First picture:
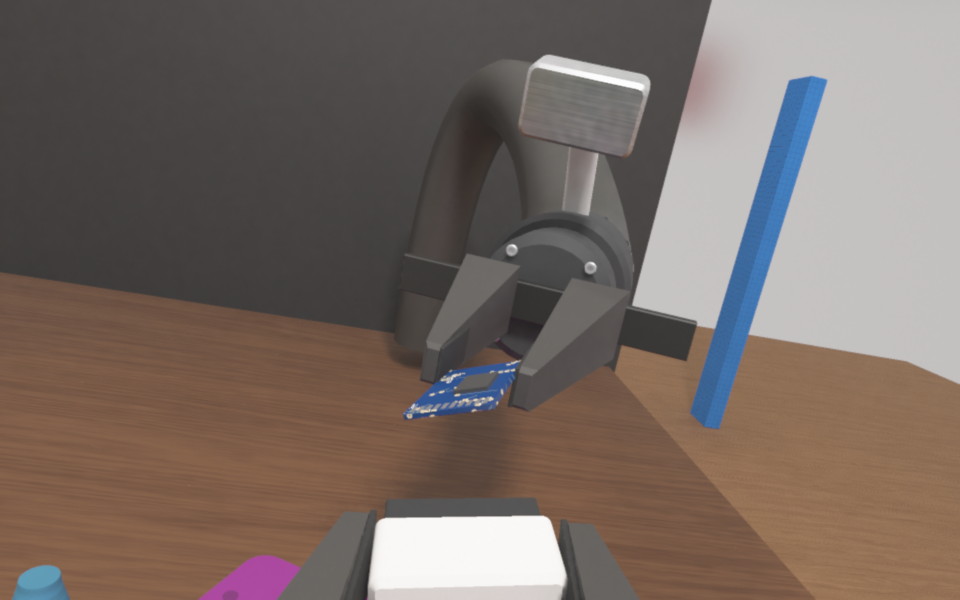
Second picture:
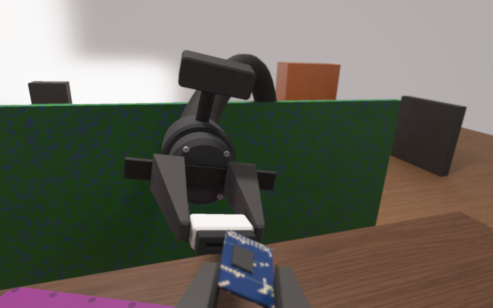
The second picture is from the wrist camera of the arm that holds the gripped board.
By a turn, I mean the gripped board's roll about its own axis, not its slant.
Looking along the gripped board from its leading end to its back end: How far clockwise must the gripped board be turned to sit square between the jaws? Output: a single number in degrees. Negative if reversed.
23.6
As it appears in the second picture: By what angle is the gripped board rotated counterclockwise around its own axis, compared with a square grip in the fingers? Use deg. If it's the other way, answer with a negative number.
-23.6
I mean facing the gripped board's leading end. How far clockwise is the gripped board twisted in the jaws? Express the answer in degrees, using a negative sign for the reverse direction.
-23.6
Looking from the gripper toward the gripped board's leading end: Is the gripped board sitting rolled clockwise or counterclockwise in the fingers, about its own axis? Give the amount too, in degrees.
Clockwise, 23.6 degrees
